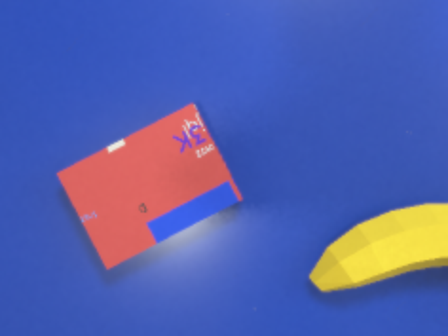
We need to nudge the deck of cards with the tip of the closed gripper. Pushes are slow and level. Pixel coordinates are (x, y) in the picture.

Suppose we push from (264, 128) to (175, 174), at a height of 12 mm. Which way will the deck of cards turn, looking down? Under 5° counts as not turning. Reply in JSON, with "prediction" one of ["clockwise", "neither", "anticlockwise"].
{"prediction": "neither"}
